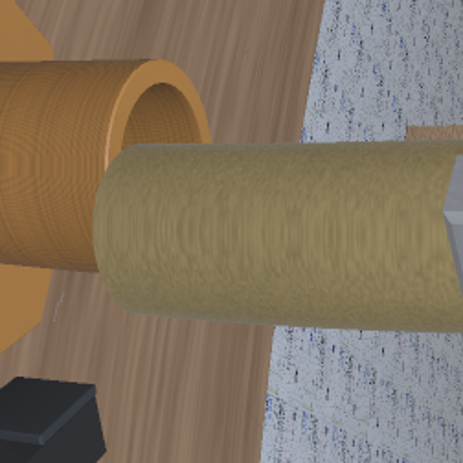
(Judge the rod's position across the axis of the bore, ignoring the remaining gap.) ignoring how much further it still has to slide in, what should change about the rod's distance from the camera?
make it farther
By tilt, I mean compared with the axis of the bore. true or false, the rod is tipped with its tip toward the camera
false
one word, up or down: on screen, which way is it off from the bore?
down
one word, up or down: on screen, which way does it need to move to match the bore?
up
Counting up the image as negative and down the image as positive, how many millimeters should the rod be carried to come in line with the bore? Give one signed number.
-11.4 mm
